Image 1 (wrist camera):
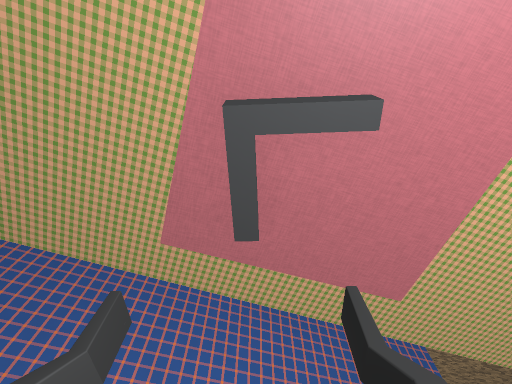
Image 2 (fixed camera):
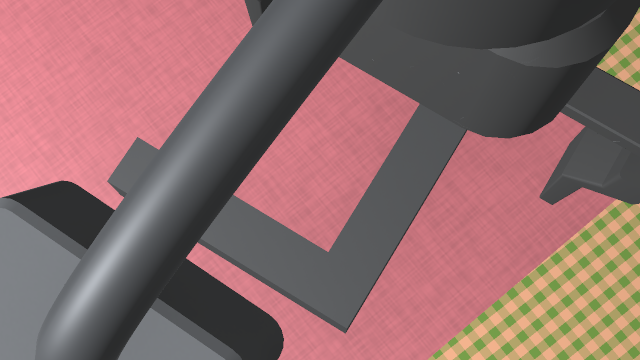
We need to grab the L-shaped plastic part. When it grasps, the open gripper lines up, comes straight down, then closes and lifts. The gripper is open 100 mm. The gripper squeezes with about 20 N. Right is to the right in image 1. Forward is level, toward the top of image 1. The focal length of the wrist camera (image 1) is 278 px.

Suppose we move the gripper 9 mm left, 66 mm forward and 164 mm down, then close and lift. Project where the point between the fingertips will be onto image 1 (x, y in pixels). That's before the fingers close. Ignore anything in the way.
(235, 99)

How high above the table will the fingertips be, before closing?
15 mm

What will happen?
A finger hits the L-shaped plastic part on the way in.

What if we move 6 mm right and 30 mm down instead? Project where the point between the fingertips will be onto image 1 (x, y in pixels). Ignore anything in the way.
(248, 261)

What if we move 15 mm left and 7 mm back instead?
(203, 315)

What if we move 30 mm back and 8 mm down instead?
(237, 332)

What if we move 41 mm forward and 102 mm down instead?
(242, 149)

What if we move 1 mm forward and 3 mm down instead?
(234, 298)

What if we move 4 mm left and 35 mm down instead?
(231, 255)

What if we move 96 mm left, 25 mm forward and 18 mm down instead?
(34, 237)
